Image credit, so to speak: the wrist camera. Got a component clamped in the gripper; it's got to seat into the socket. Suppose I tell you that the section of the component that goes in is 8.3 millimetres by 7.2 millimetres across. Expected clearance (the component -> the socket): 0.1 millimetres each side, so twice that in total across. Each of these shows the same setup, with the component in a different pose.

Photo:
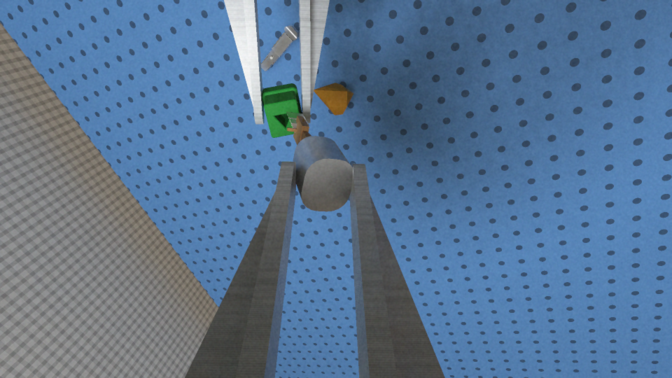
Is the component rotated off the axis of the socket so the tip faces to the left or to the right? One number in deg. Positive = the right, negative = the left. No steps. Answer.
-6

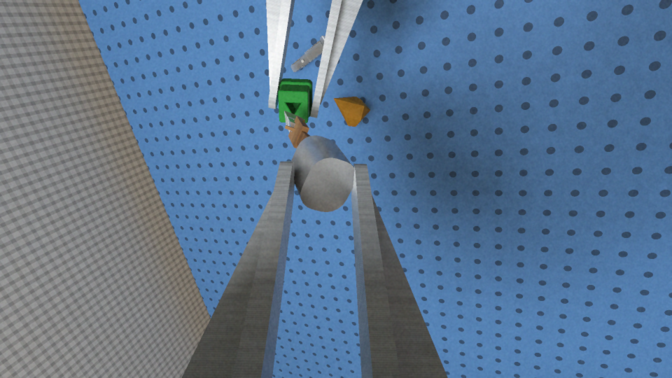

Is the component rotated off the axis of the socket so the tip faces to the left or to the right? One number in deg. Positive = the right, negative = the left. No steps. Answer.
-15

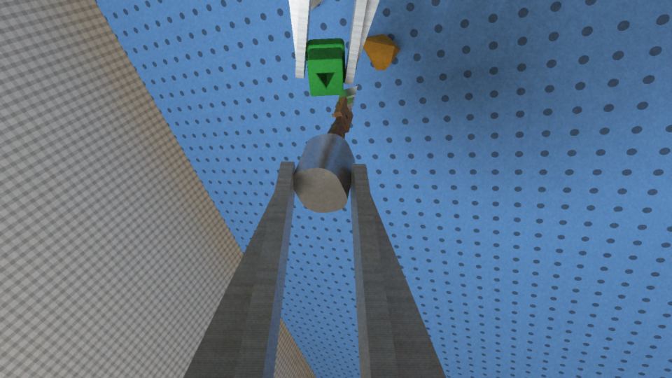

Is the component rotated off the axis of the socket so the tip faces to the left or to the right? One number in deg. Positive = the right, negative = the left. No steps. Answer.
11

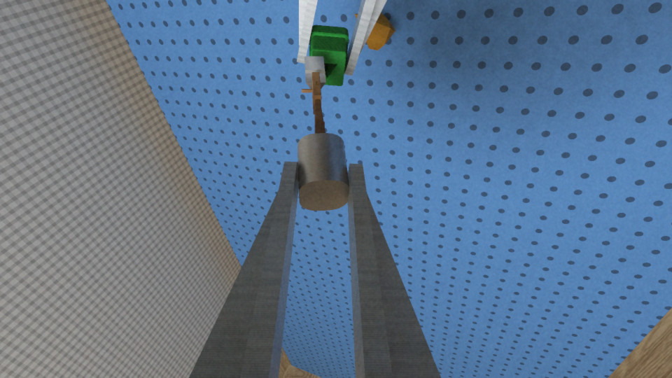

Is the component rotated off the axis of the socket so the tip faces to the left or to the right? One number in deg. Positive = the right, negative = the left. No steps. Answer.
-6

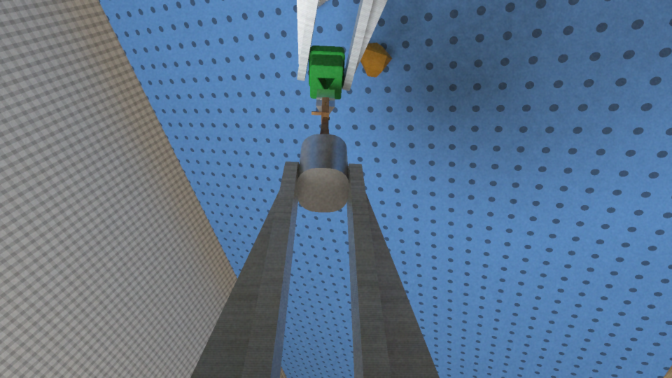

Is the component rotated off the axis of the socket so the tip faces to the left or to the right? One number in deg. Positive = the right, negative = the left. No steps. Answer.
0

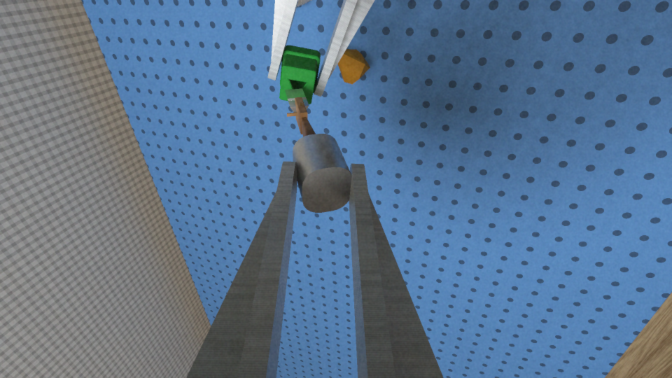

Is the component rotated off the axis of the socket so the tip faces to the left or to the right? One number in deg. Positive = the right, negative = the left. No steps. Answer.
-14

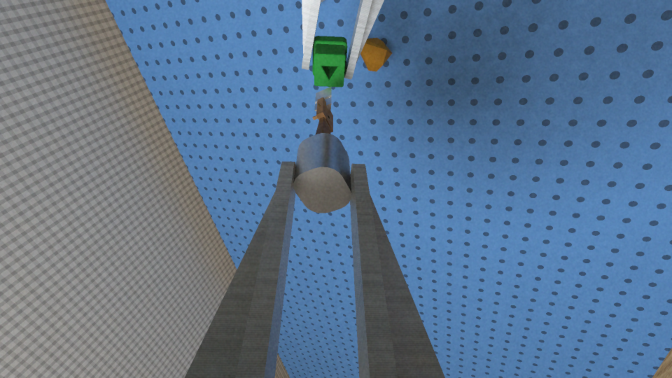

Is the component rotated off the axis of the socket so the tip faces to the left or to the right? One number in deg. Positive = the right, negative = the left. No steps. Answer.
0
